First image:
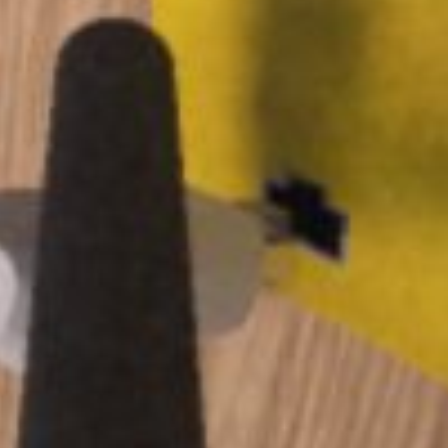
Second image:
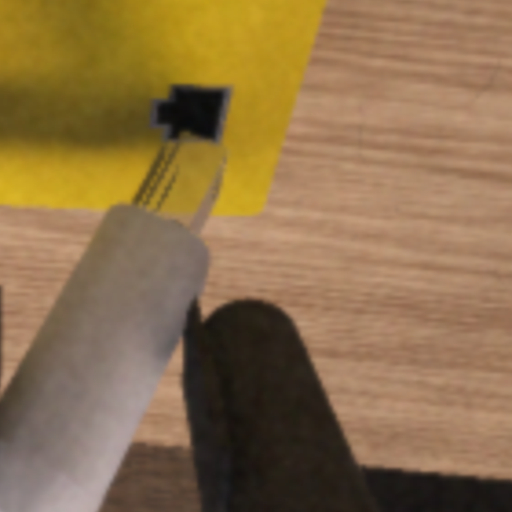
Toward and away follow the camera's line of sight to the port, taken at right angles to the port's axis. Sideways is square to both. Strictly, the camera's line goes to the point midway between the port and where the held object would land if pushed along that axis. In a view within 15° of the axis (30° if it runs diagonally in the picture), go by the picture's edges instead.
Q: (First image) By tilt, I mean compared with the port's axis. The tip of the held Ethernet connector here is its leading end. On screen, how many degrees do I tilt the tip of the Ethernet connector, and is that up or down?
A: 15°, up
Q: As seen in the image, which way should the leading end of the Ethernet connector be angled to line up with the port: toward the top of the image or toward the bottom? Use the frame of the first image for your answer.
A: top
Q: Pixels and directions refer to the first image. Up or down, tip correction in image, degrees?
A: Up 15°
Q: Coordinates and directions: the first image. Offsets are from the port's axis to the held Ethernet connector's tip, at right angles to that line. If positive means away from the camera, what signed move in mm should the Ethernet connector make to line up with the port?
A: -1 mm
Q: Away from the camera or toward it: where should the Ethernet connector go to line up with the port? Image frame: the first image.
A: Toward it
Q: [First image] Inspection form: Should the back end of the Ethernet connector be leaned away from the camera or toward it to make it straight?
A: The back end should be leaned 20° away from the camera.
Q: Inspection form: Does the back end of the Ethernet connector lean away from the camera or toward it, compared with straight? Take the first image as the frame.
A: The back end leans 20° toward the camera.
